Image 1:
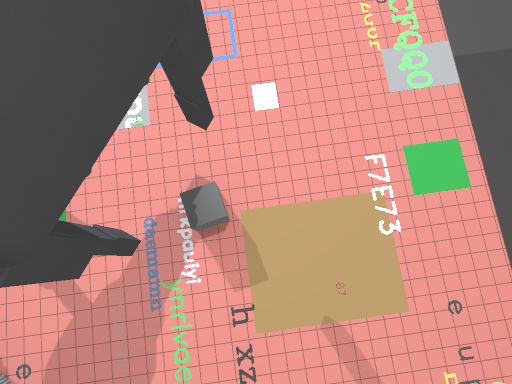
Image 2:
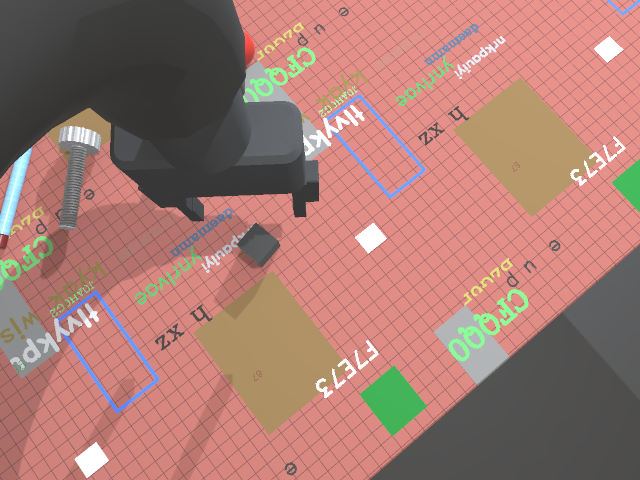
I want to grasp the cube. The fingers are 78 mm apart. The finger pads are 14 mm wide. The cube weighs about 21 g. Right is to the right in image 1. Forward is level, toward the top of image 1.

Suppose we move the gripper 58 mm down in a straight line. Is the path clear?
Yes
